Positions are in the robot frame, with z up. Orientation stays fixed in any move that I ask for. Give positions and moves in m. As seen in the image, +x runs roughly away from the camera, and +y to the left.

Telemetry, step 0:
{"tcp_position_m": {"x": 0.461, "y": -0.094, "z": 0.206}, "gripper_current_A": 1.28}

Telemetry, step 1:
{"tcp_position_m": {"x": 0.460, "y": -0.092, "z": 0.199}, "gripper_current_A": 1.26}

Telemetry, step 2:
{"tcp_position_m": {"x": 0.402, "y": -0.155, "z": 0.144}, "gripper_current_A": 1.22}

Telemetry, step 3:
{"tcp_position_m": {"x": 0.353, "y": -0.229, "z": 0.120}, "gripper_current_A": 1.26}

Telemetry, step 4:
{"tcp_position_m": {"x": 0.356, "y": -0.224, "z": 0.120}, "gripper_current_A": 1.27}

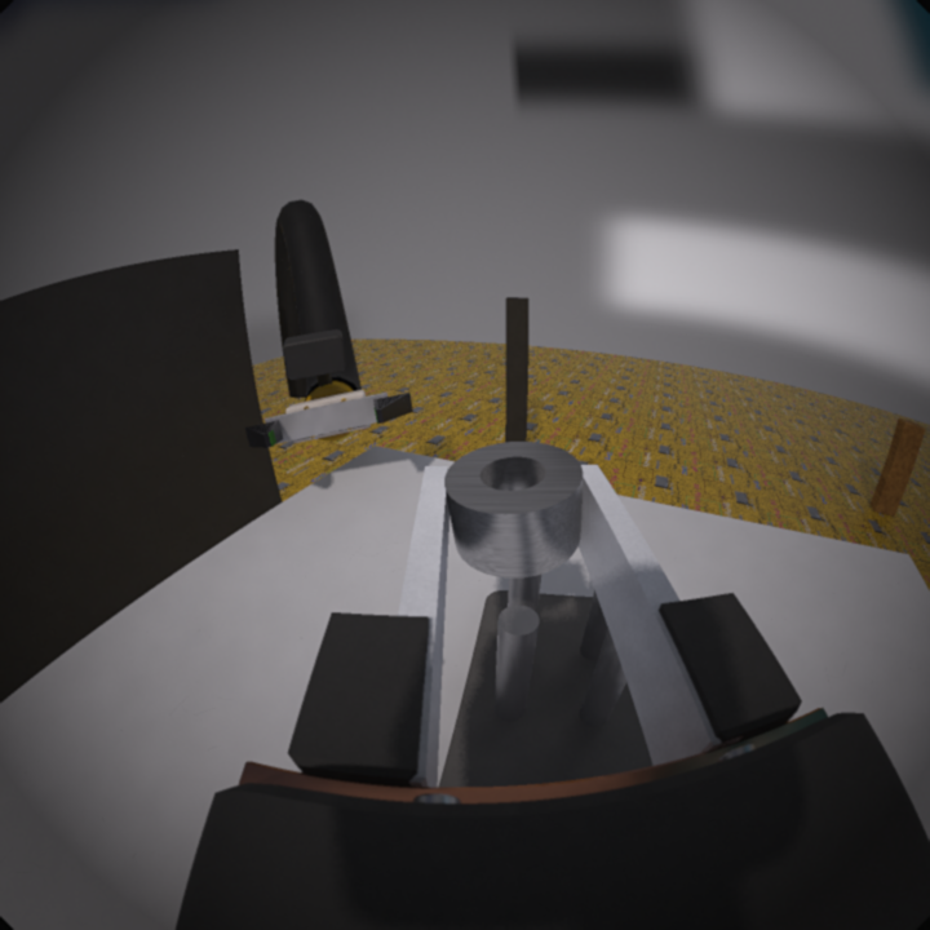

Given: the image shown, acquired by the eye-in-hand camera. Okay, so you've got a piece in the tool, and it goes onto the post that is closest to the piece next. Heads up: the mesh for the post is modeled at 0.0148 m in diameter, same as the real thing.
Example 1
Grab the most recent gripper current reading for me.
1.27 A

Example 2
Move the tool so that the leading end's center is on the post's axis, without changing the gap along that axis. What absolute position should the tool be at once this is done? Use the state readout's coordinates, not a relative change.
{"x": 0.358, "y": -0.227, "z": 0.120}
